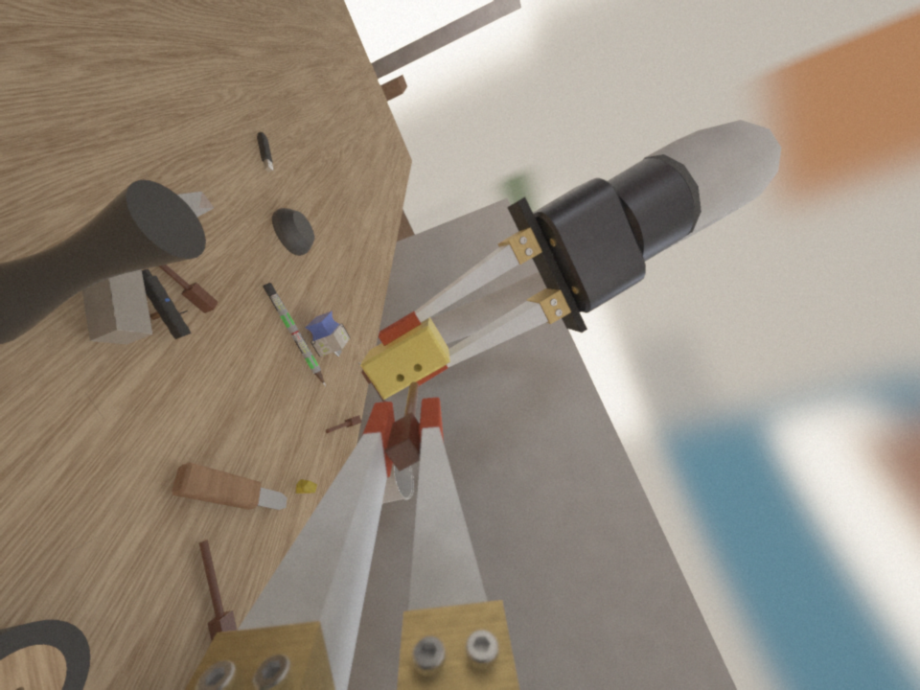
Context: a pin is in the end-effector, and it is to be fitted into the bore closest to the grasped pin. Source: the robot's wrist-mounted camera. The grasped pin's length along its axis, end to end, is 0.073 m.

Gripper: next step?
Shift the pin 0.6 mm to the right and 3.2 mm toward the viewer. Then guide it straight in.
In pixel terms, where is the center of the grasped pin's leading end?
(414, 385)
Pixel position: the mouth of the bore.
(417, 367)
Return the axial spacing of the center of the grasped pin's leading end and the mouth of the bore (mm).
23.4
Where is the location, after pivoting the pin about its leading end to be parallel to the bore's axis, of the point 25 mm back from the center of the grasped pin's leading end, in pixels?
(411, 403)
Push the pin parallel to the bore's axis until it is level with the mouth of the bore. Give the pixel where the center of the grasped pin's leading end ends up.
(416, 372)
